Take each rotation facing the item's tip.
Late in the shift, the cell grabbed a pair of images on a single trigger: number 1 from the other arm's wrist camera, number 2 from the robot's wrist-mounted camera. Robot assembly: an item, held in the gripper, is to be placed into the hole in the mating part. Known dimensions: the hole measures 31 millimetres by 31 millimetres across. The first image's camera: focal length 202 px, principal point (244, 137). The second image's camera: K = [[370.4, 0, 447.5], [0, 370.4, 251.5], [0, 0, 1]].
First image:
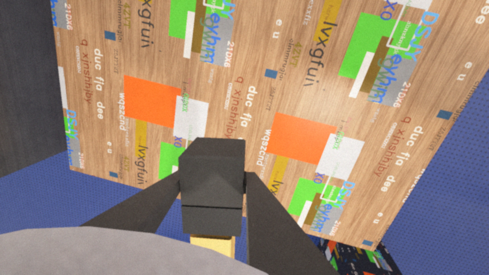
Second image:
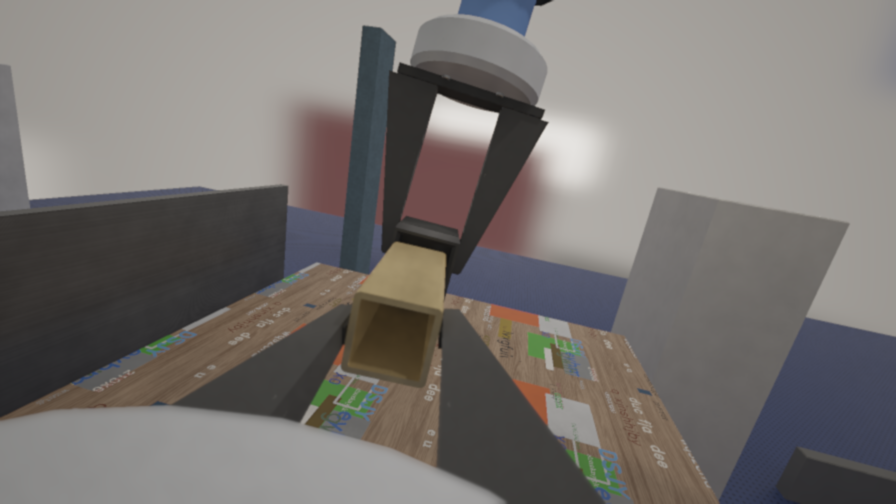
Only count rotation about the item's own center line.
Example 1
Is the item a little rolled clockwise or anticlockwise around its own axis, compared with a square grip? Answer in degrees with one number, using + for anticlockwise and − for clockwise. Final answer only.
11
